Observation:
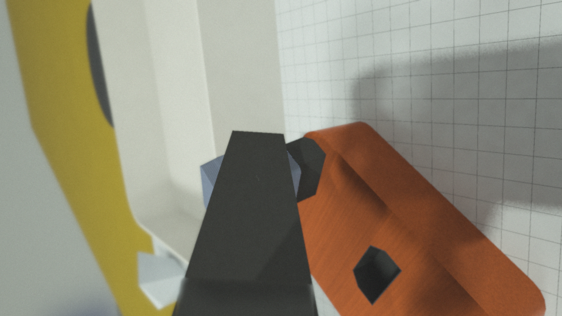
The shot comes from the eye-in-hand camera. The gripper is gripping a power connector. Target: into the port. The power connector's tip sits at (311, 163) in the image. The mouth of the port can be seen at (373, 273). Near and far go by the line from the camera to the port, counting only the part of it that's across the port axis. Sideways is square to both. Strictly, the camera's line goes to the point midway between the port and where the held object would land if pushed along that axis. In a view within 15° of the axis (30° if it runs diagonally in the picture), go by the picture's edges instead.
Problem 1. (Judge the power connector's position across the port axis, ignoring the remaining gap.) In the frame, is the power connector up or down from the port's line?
It's up from the line in the frame.

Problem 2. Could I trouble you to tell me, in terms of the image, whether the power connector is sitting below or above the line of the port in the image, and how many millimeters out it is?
Above, 43.0 mm

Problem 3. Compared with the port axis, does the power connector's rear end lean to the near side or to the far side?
far side

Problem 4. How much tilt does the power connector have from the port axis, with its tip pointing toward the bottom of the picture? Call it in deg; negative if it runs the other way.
-5
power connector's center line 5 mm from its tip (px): (299, 168)

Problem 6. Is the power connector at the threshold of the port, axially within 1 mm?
no
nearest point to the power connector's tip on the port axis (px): (351, 284)
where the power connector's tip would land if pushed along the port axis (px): (334, 157)
